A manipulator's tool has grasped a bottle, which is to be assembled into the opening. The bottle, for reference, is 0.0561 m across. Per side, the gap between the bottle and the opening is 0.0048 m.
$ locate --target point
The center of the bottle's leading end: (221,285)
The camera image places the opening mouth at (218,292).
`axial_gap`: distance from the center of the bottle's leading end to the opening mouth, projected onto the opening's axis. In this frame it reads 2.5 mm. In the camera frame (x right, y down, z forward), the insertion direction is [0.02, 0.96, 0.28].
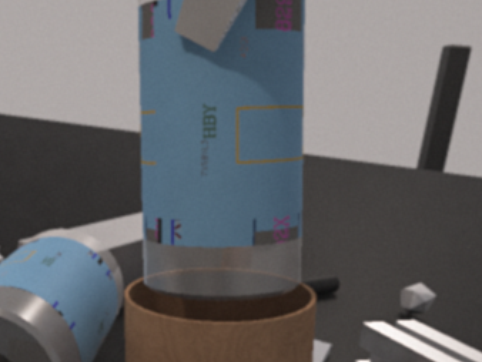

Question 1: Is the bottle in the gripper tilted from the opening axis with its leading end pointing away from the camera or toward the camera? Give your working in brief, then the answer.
If it were straight, the bottle would be seen about 74° from end-on
It's seen about 79° from end-on
Its rear end leans 79 - 74 = 5° away from the camera, so its leading end points toward the camera
Final answer: Toward
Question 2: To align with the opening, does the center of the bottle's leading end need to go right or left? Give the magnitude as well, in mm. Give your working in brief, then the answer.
Leading end at (221,285), opening at (218,292)
Gap along the axis ≈ 2.5 mm
Pushed straight in, it lands at (221,291)
Its miss has a component of 2.5 px right
Scale that way ≈ 2.78 px/mm
Offset = 2.5 / 2.78 = 0.9 mm
Final answer: 0.9 mm left
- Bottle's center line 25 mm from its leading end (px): (220,216)
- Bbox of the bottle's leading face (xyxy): [149, 272, 294, 300]
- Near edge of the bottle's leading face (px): (220,300)
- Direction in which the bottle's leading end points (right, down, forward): [0.03, 0.98, 0.19]
